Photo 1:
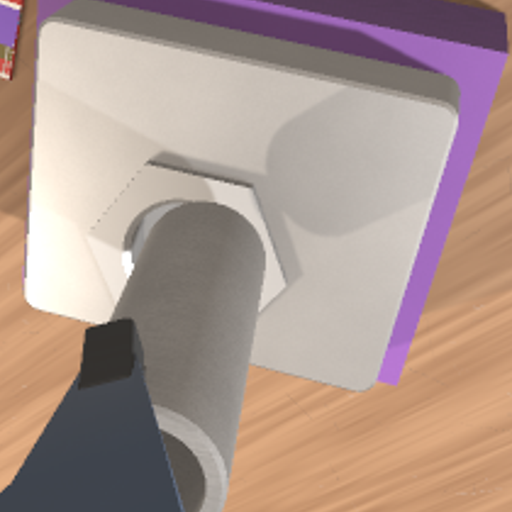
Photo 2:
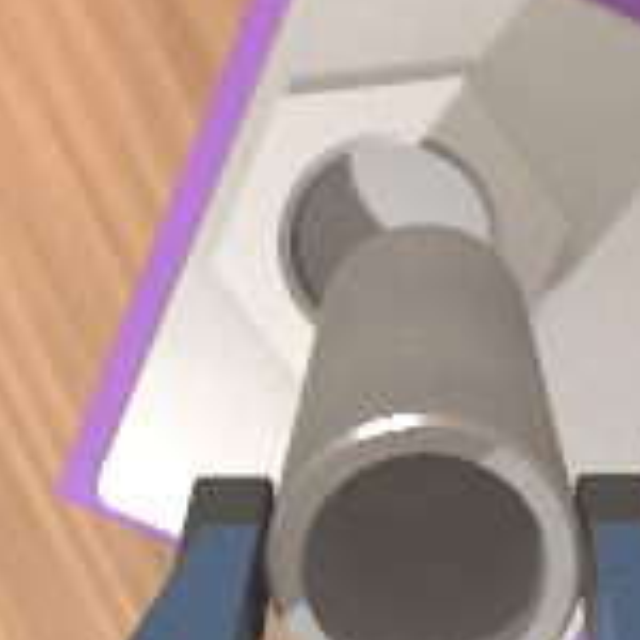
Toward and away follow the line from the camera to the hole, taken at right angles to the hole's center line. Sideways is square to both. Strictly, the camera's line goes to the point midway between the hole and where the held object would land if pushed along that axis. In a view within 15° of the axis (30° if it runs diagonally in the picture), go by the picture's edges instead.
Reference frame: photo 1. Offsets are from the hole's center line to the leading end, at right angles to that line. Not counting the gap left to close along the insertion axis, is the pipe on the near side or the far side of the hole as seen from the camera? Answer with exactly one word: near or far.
near
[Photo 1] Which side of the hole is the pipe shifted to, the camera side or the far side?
The camera side, 12.5 mm.
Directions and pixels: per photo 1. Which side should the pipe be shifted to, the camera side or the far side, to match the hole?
The far side, 12.5 mm.
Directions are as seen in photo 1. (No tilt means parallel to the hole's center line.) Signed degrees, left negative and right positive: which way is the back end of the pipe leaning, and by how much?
+4.1°
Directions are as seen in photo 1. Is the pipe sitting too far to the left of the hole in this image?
No
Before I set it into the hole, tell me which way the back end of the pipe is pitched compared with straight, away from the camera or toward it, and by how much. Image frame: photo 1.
Toward the camera by 5.4°
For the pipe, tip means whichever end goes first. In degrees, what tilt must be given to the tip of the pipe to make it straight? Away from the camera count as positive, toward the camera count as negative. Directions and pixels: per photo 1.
-5.4°
